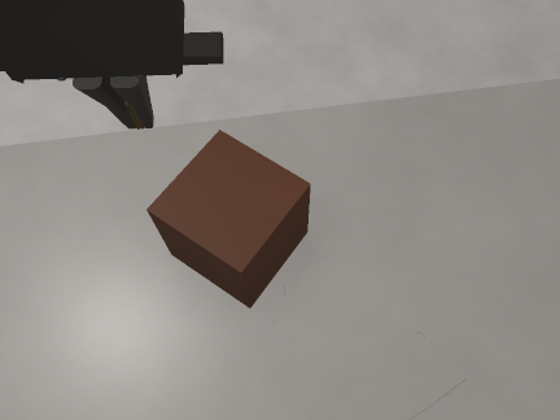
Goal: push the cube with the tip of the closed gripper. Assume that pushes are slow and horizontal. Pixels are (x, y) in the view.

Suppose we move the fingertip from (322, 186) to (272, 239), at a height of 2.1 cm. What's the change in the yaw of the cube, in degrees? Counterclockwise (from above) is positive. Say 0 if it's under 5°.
-39
